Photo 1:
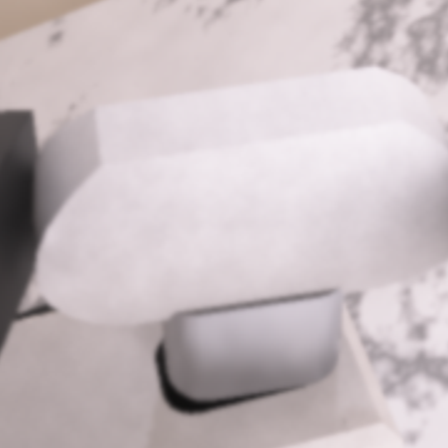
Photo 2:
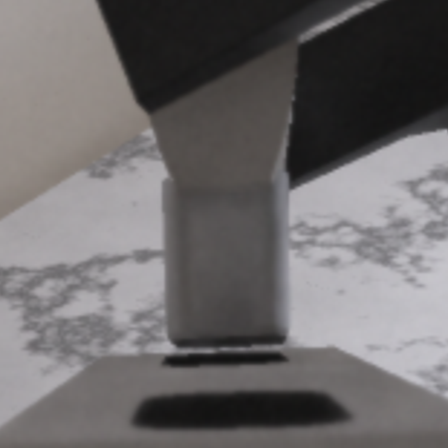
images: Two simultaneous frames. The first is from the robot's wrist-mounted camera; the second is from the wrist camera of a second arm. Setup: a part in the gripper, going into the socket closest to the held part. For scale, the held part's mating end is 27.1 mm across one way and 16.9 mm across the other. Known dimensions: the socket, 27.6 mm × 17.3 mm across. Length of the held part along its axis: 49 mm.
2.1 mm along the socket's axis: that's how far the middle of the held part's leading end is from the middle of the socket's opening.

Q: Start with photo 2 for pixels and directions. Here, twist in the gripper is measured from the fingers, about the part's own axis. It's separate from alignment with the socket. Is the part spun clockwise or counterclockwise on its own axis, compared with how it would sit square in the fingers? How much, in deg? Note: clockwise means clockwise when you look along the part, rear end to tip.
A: counterclockwise, 9 deg
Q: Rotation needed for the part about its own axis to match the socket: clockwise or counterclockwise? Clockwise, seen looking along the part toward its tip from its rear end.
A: counterclockwise
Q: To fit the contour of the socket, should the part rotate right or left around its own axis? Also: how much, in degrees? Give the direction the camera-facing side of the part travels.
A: right, 3 deg
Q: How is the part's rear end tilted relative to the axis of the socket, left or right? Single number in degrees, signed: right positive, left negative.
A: 0
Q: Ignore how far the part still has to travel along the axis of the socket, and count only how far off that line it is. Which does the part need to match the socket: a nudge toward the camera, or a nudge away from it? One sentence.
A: It needs a nudge toward the camera.
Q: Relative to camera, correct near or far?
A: Near
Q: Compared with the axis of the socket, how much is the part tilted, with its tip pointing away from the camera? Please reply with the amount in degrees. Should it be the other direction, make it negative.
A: -7
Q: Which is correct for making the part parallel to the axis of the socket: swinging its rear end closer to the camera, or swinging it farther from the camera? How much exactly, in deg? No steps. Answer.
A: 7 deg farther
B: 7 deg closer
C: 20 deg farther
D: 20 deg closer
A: B
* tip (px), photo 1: [249, 350]
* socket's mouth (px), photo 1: [238, 356]
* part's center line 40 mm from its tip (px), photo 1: [245, 168]
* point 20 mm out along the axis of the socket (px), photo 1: [220, 280]
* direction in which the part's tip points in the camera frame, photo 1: [0.10, 0.74, 0.67]
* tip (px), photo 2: [229, 342]
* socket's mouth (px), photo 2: [223, 358]
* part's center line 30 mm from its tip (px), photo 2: [224, 129]
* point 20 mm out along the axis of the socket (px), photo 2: [220, 214]
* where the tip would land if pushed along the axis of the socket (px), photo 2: [229, 357]
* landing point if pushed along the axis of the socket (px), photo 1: [251, 358]
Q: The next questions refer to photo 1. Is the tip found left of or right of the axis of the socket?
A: right
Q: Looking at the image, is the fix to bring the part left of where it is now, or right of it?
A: The fix is to bring it left.
